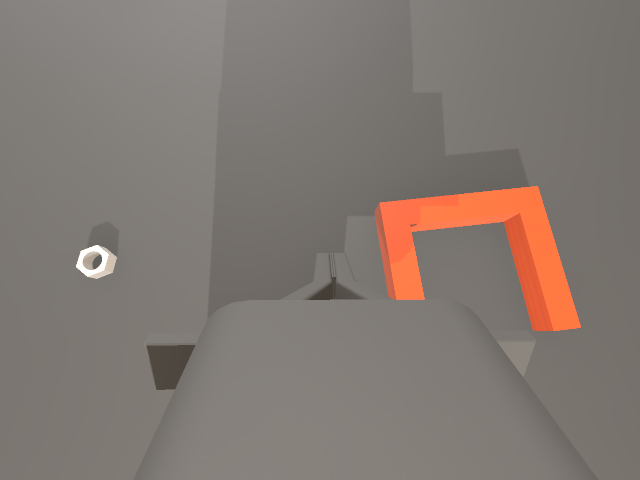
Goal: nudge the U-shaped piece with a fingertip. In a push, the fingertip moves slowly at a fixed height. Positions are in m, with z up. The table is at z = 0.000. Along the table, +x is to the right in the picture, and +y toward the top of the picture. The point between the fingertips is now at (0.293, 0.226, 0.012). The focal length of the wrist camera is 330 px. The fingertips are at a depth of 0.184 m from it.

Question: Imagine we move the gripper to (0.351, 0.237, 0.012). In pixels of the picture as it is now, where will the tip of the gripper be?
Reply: (432, 246)

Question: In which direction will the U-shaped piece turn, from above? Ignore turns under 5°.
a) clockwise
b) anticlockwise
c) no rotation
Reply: c
